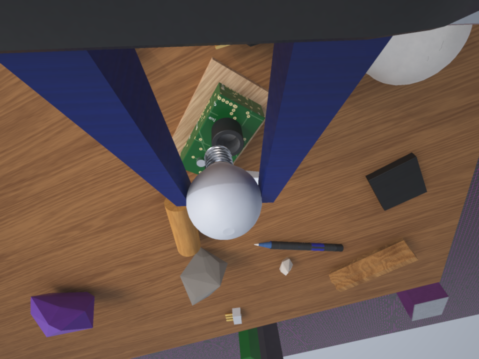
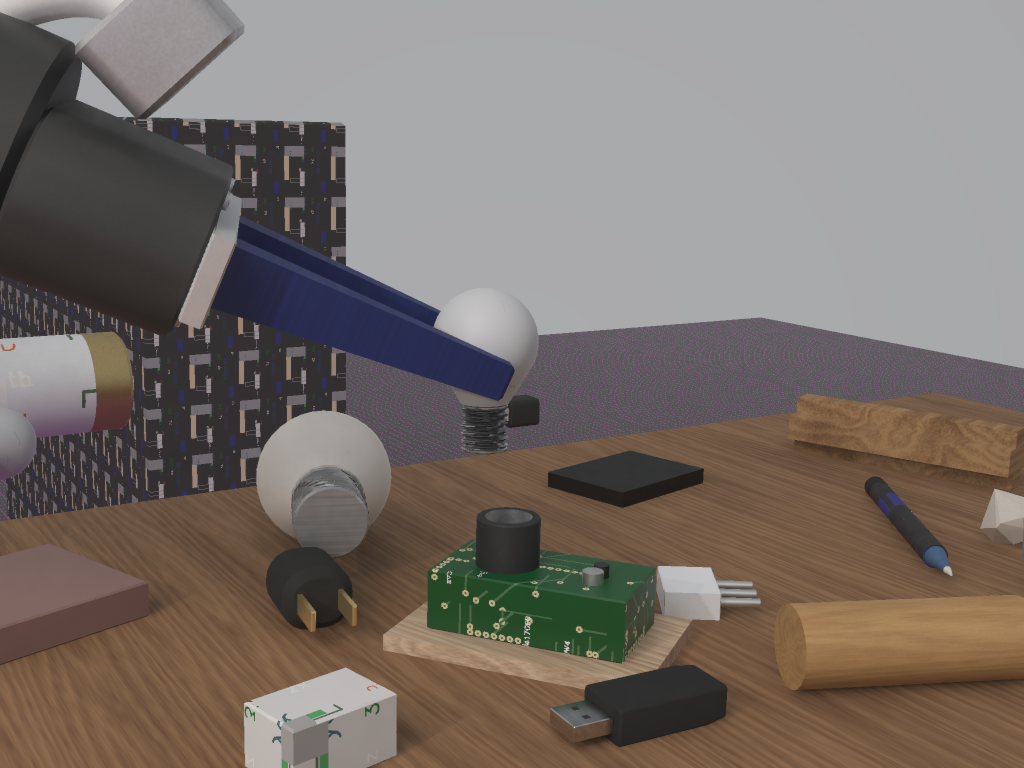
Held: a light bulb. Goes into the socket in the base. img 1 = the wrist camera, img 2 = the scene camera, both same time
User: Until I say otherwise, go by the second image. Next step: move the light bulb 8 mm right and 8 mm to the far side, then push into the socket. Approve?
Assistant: No. Swing the light bulb's tail end 3° to the near side, pivoting on its leading end. Then make that move, and slide it straight in.

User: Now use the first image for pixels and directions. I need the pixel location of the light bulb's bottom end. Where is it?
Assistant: (217, 155)

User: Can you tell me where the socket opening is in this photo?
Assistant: (227, 144)

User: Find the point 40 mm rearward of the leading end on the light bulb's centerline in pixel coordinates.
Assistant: (226, 216)

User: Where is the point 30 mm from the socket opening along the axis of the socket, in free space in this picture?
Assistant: (231, 177)

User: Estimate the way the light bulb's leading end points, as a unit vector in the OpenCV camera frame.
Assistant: [-0.15, -0.66, 0.74]

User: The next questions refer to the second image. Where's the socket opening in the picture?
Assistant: (508, 516)

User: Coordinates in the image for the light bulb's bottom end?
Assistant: (484, 450)

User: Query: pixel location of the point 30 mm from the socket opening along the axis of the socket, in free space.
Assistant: (511, 419)

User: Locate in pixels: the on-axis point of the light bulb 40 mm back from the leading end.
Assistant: (485, 314)

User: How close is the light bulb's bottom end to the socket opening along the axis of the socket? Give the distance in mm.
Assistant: 22 mm

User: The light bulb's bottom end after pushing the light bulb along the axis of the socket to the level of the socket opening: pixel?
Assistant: (482, 523)

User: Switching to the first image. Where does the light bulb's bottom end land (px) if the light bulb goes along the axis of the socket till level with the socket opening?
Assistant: (216, 132)

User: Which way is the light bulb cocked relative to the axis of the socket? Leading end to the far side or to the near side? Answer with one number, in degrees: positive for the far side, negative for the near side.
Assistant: 0

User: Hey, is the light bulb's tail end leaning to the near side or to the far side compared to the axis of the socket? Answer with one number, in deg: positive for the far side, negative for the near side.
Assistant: 0
